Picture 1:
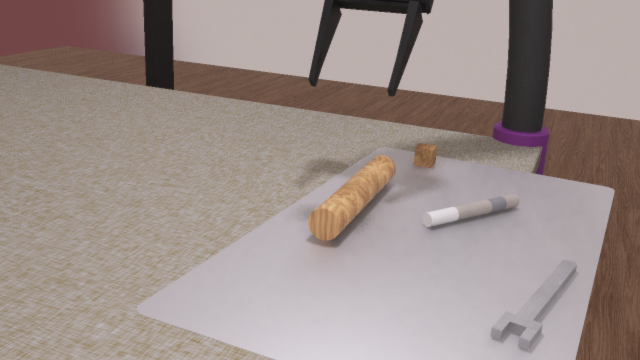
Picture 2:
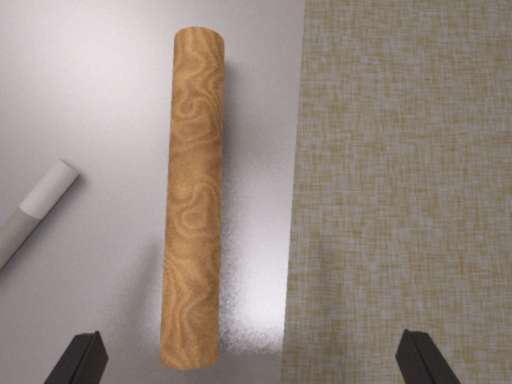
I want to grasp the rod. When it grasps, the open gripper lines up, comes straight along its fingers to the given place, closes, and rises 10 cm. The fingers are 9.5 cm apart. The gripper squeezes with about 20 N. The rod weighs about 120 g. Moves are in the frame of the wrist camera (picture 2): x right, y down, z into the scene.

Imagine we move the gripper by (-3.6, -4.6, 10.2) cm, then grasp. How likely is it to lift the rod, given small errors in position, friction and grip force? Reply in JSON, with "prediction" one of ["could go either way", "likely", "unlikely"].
{"prediction": "could go either way"}
